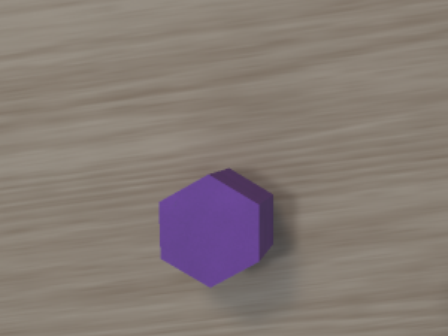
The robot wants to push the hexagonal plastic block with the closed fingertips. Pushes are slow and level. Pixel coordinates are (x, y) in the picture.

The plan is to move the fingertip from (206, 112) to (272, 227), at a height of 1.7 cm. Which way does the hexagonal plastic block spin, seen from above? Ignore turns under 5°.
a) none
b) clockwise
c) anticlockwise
b
